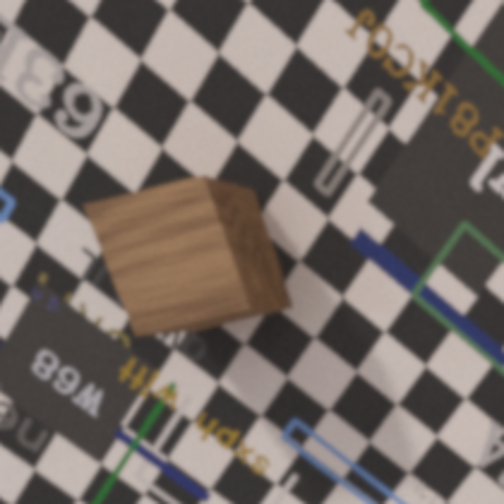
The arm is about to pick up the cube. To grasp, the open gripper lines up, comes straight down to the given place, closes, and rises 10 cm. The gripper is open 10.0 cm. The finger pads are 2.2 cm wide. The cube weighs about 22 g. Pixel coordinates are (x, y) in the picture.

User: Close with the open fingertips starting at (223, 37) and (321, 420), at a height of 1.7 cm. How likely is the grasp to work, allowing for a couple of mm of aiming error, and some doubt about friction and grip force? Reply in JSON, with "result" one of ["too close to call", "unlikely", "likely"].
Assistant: {"result": "too close to call"}
